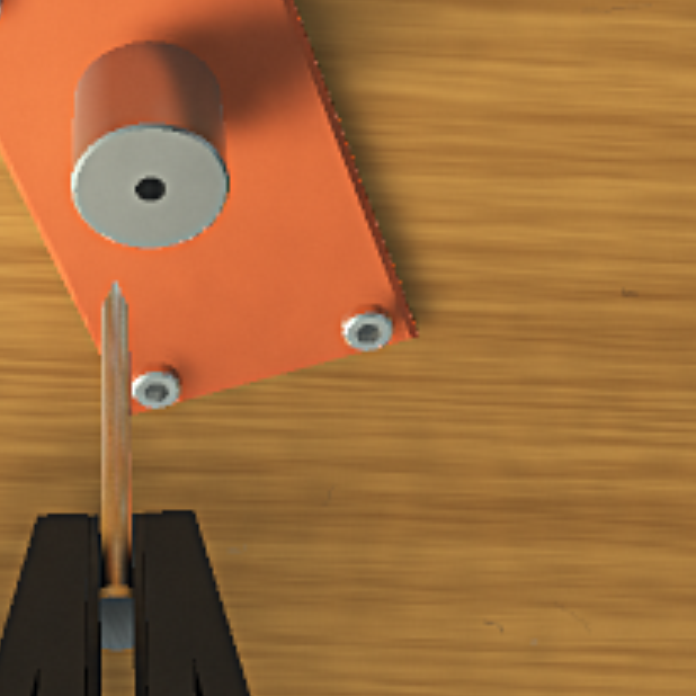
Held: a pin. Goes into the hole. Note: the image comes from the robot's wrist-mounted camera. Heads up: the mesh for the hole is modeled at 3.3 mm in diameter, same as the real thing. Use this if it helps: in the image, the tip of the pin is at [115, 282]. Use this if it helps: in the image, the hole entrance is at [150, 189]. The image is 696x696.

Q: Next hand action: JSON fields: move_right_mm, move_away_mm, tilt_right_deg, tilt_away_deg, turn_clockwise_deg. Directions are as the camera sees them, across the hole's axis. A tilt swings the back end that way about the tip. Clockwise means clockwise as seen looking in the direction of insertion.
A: {"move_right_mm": 4.0, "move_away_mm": -3.5, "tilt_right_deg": 0, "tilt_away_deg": 4, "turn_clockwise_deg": 0}
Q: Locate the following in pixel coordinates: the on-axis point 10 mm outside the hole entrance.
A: [152, 253]
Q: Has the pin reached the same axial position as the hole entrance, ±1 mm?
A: no
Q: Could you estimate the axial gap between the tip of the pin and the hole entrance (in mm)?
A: 10.3
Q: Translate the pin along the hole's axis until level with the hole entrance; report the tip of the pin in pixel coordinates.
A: [114, 215]
